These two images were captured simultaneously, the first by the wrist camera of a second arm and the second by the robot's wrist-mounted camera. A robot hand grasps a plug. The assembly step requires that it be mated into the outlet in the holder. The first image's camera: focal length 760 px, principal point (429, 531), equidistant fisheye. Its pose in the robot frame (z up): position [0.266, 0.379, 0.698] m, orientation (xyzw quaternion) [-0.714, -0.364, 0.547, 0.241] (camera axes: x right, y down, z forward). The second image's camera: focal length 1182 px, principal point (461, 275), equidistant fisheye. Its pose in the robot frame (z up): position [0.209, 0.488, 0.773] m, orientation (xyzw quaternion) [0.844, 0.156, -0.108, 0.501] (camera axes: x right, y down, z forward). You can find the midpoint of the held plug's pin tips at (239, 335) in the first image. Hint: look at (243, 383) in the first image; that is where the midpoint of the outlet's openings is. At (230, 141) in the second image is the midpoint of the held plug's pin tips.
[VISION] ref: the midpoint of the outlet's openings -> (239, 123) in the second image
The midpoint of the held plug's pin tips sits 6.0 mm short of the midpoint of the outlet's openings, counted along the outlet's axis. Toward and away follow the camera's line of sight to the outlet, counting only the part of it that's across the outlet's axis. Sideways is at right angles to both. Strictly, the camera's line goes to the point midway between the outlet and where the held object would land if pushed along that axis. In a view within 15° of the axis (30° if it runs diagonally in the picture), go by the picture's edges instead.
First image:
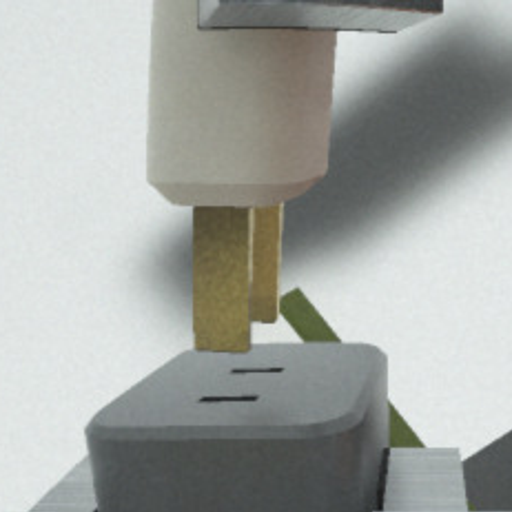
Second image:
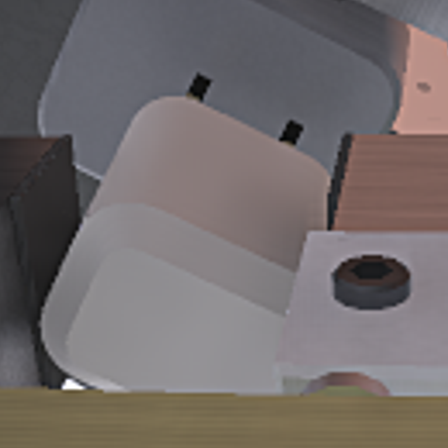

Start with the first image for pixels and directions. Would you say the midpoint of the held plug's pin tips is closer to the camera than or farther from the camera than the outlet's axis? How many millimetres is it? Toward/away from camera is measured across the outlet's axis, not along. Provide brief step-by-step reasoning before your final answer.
The first image: tip at (239, 335), outlet at (243, 383)
The second image: tip at (230, 141), outlet at (239, 123)
Let g be the gap along the axis, d the offset away from the first image's camera, and s the offset to the right in the first image
s ≈ -0.1 mm
In the first image it looks 5.8 mm out along the axis: 0.97 g + 0.25 d = 5.8
In the second image it looks 0.0 mm across the axis (right is positive): -0.96 d - 0.29 s = 0.0
Solving: g = 6.0 mm, d = 0.0 mm
=> 0.0 mm
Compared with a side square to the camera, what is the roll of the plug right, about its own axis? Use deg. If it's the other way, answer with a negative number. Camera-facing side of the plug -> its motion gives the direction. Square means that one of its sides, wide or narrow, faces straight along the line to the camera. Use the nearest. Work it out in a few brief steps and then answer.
Across its tip, its midline runs from (214, 334) to (264, 337)
Square to the camera, that would run from (212, 336) to (265, 335)
So it's rolled about 17° left
=> -17
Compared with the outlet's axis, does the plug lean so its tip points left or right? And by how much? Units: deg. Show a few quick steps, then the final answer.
Tip at (239, 335)
30 mm back along its center line: (246, 79)
If it were straight, that would be at (228, 82)
The difference has a component of 17.6 px right
At about 9.04 px/mm, that's 17.6 / 9.04 = 1.9 mm
Its back end leans asin(1.9 / 30) = 4° that way, so its tip points left
=> 4 deg left
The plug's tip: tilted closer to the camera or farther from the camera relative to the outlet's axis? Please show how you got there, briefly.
If it were straight, the plug would be seen about 79° from end-on
It's seen about 73° from end-on
Its back end leans 79 - 73 = 6° closer to the camera, so its tip points farther from the camera
=> farther
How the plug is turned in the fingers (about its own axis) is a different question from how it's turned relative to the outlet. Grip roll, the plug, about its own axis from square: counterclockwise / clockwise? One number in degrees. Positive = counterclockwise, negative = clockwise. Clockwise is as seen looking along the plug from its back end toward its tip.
-29
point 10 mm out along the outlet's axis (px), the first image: (237, 302)
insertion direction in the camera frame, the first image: [0.00, 0.90, 0.45]
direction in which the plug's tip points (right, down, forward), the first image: [-0.09, 0.85, 0.51]
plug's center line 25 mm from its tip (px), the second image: (212, 218)
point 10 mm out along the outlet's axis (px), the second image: (224, 152)
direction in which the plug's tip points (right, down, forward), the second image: [-0.11, -0.41, 0.90]
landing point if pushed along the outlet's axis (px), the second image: (238, 123)
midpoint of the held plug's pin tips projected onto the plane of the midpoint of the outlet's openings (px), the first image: (242, 383)
